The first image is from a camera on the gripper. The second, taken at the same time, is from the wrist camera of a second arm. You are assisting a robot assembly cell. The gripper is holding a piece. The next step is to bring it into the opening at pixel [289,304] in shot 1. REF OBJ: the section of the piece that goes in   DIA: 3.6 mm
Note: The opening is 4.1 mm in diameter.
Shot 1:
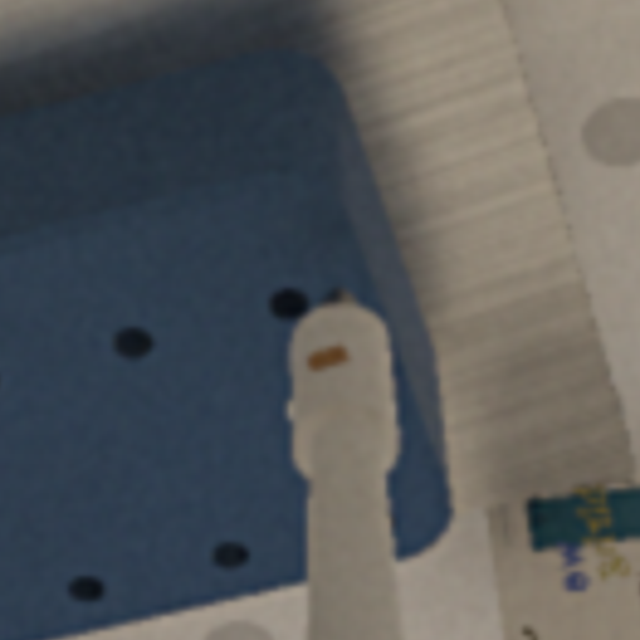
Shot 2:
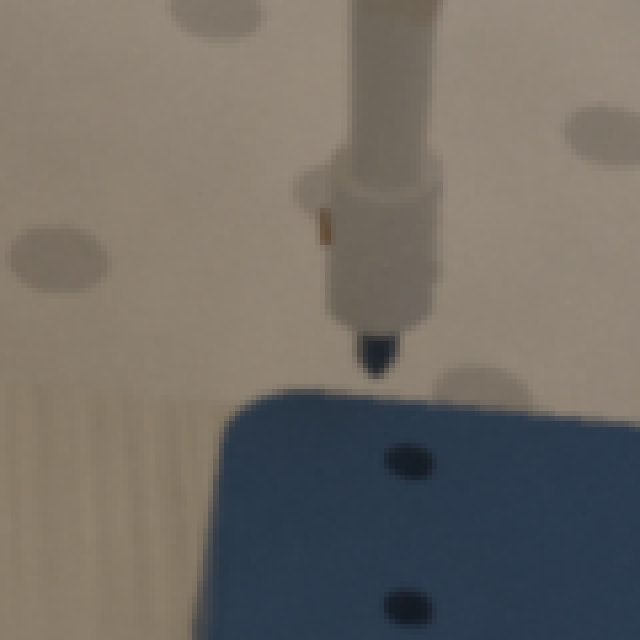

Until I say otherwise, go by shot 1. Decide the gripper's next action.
Swing the piece's back end 6 degrees further from the camera, pivoting on its leading end. Move the piece 5 mm to the left and 5 mm further from the camera. Then push it straight in.
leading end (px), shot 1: (337, 293)
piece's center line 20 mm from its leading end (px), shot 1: (345, 444)
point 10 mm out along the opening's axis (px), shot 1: (288, 382)
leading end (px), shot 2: (375, 371)
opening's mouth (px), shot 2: (410, 461)
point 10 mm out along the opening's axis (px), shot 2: (429, 370)
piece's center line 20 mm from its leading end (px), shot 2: (385, 171)
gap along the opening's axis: 4 mm
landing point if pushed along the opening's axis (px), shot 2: (368, 407)
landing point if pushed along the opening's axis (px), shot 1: (336, 264)
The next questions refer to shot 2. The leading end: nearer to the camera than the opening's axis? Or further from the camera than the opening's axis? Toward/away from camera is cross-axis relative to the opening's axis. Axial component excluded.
further
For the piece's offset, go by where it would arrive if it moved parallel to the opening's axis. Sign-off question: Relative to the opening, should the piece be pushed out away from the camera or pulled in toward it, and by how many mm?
In toward the camera, 5 mm
